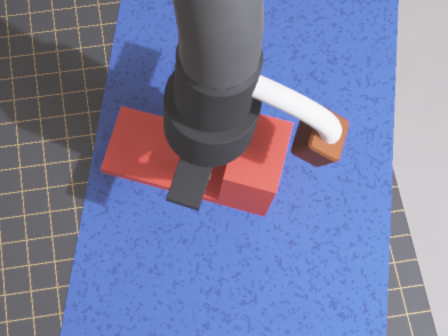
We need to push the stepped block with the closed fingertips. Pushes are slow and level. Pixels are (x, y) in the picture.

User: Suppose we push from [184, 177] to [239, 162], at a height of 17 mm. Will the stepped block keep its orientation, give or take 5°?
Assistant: Yes.

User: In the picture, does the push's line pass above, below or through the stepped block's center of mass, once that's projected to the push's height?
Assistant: Through it

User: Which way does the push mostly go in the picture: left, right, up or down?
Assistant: right
